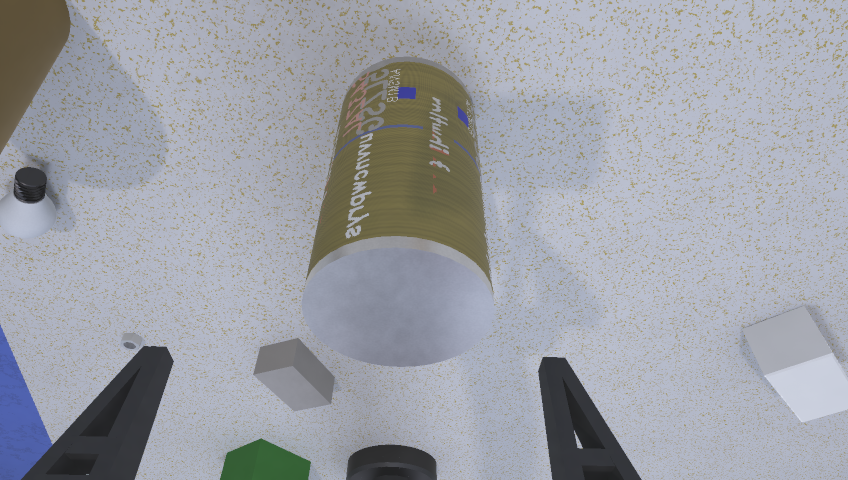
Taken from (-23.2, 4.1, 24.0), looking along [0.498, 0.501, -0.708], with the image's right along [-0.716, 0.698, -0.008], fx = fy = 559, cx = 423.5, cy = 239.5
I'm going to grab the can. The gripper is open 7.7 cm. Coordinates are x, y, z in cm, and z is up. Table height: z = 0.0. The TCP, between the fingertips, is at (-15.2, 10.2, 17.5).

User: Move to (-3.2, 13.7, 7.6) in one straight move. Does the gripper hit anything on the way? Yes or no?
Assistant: Yes

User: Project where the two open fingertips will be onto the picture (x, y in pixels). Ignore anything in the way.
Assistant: (183, 303) and (347, 307)

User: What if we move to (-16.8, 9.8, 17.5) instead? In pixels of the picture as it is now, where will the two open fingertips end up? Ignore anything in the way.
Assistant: (190, 312) and (594, 323)

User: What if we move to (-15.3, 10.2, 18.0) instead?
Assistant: (164, 371) and (547, 382)
